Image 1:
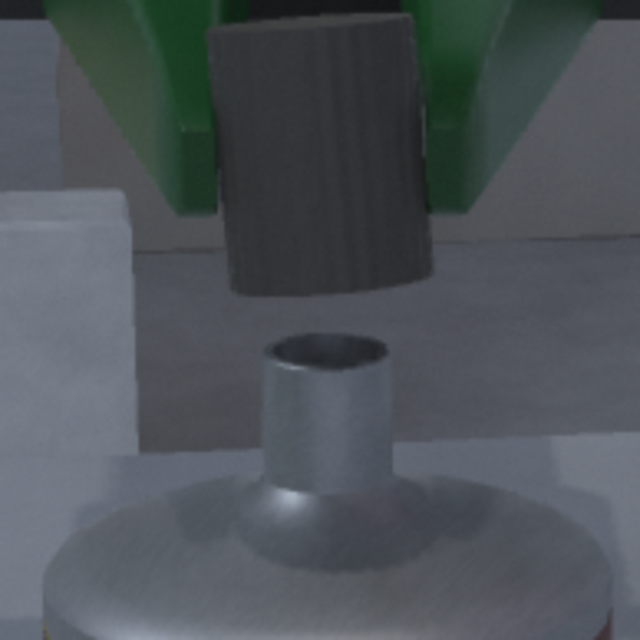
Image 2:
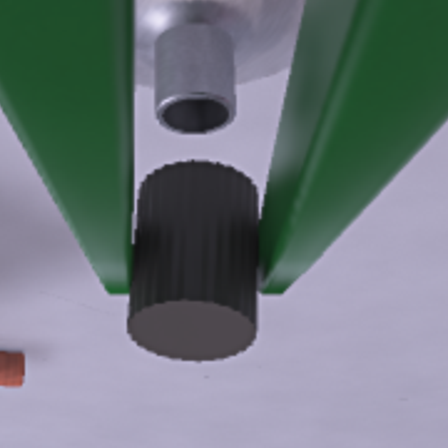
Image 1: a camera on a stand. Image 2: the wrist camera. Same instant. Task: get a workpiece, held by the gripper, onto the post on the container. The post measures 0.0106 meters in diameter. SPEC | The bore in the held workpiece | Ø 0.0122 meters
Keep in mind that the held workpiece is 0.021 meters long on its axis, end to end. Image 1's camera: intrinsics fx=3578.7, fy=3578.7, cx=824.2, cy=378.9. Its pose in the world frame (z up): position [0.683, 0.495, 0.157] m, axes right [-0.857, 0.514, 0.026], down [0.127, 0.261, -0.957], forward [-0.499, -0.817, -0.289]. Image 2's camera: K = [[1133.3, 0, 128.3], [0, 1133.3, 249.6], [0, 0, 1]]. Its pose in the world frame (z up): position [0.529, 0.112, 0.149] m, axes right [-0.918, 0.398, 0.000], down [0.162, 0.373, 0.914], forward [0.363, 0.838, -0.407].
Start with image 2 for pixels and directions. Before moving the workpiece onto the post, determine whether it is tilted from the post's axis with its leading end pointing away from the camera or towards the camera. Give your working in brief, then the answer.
Leading end at [198, 196]
20 mm back along its center line: [191, 328]
If it were straight, that would be at [202, 337]
The difference has a component of 7.7 px towards the camera
At about 2.71 px/mm, that's 7.7 / 2.71 = 2.8 mm
Its tail end leans asin(2.8 / 20) = 8° that way, so its leading end points away from the camera
=> Away

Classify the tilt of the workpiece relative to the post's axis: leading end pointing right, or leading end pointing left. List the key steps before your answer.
Leading end at [198, 196]
20 mm back along its center line: [191, 328]
If it were straight, that would be at [202, 337]
The difference has a component of 10.2 px left
At about 7.98 px/mm, that's 10.2 / 7.98 = 1.3 mm
Its tail end leans asin(1.3 / 20) = 4° that way, so its leading end points right
=> Right

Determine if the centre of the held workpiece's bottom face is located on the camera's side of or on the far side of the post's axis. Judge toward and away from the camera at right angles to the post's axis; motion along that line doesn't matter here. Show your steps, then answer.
Image 2: leading end at [198, 196], post at [195, 115]
Image 1: leading end at [332, 281], post at [326, 350]
Let g be the gap along the axis, d the offset away from image 2's camera, and s the offset to the right in image 2
s ≈ 0.1 mm
In image 2 it looks 10.7 mm out along the axis: 0.86 g + 0.51 d = 10.7
In image 1 it looks 5.4 mm out along the axis: 0.96 g - 0.28 d + 0.02 s = 5.4
Solving: g = 7.9 mm, d = 7.7 mm
=> Far side
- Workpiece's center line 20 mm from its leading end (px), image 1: [310, 29]
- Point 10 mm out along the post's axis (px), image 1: [324, 232]
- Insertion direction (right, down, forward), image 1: [-0.03, 0.96, 0.29]
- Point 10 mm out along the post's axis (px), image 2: [197, 183]
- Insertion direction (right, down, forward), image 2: [0.00, -0.91, 0.41]
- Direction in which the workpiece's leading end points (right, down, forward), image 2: [0.07, -0.85, 0.53]
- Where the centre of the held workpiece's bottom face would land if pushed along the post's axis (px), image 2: [197, 144]
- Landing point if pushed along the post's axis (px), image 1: [333, 376]

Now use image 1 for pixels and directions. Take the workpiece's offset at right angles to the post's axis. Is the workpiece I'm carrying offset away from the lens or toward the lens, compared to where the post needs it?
It's offset toward the lens.

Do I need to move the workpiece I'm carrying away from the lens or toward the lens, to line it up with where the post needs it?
I need to move it away from the lens.
